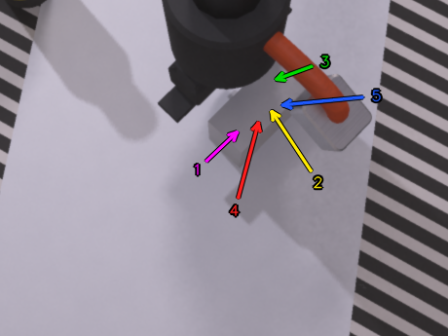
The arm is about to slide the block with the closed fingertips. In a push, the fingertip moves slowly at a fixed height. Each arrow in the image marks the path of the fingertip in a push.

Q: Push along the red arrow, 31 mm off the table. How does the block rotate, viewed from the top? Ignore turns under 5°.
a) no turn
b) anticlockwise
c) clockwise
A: c
